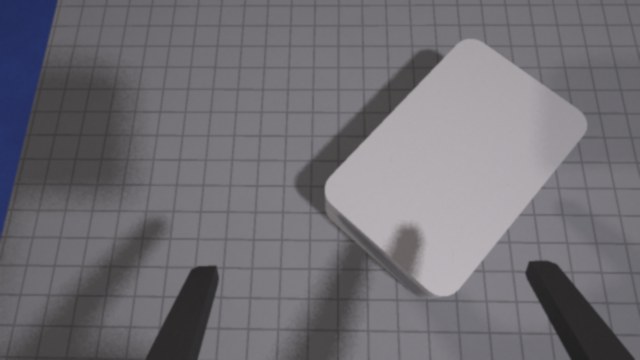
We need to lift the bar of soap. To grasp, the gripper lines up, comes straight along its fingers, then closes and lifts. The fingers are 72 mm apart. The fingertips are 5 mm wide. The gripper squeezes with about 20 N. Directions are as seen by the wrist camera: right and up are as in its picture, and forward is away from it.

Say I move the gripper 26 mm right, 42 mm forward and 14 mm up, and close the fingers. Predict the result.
The fingers miss it, and close on air.
